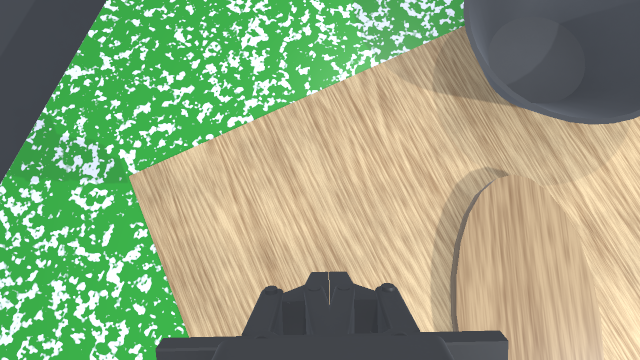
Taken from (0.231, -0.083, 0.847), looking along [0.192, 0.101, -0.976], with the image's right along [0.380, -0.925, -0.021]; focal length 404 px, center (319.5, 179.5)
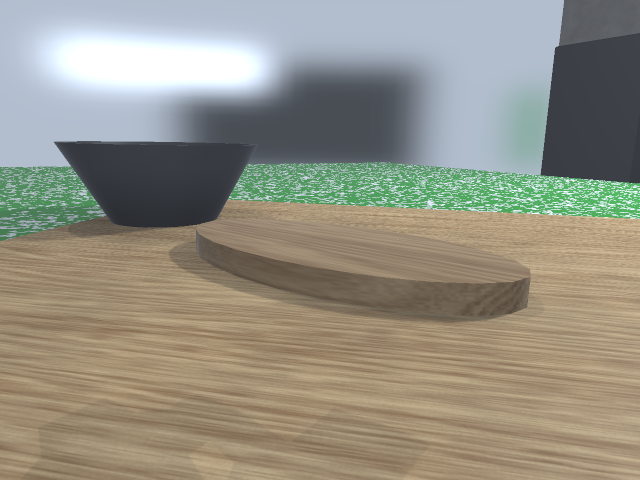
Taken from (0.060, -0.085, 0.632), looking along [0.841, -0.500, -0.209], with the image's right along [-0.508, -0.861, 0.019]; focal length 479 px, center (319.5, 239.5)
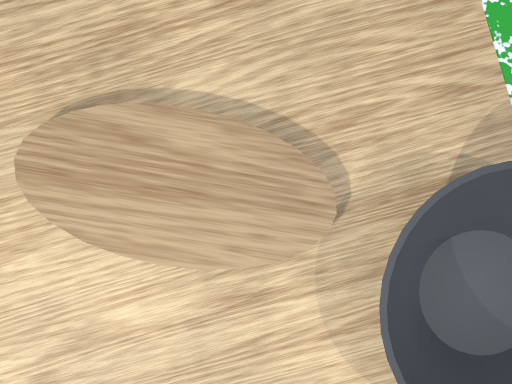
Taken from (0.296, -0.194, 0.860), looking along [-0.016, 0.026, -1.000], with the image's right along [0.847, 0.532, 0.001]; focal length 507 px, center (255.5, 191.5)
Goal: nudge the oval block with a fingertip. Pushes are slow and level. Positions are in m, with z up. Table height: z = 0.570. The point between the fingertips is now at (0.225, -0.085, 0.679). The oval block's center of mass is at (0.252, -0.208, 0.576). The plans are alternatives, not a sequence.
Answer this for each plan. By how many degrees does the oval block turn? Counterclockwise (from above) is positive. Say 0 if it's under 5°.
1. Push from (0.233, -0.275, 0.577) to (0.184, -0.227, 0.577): -26
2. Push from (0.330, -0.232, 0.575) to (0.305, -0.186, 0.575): 24
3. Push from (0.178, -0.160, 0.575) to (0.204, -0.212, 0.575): 17
